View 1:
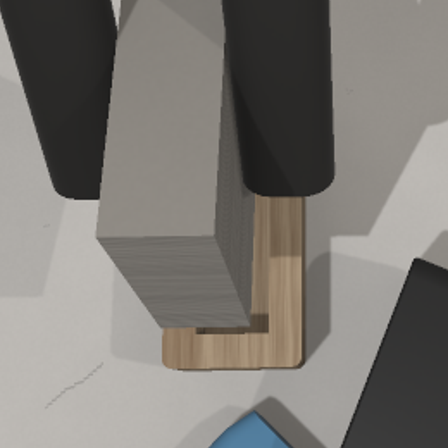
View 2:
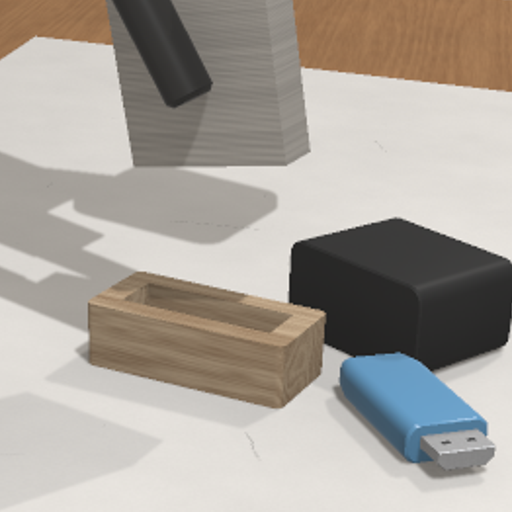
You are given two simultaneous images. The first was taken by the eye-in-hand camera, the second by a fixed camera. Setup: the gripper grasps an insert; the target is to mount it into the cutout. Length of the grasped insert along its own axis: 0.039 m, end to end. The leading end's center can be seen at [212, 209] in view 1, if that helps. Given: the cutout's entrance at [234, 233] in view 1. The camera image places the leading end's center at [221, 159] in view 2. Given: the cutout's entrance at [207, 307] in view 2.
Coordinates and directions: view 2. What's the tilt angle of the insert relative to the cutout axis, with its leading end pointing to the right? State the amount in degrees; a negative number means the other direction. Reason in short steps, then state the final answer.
Leading end at [221, 159]
30 mm back along its center line: [202, 20]
If it were straight, that would be at [226, 22]
The difference has a component of 24.2 px to the left
At about 4.66 px/mm, that's 24.2 / 4.66 = 5.2 mm
Its rear end leans asin(5.2 / 30) = 10° that way, so its leading end points to the right
Answer: 10
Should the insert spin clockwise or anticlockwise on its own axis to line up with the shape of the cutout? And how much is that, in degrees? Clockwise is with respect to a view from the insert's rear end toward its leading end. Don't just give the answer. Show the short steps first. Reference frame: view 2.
Across its leading end, its midline runs from [147, 160] to [298, 158]
Matched to the cutout, that would run from [147, 160] to [298, 158]
So it's rolled about 0°
Answer: 0°
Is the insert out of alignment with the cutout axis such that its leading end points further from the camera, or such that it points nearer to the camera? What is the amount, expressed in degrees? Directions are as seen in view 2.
5° nearer
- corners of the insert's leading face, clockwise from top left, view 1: [177, 103], [258, 102], [250, 326], [160, 328]
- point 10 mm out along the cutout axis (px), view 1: [227, 224]
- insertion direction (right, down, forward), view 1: [-0.02, 0.25, 0.97]
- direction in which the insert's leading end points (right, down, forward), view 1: [-0.01, 0.43, 0.90]
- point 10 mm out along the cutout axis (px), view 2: [209, 266]
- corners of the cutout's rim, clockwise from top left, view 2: [121, 299], [149, 282], [293, 314], [269, 333]
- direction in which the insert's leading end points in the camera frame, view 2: [0.09, 0.89, 0.45]
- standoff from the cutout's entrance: 35.4 mm
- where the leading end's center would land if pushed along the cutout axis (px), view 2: [217, 307]
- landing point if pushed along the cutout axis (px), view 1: [238, 243]
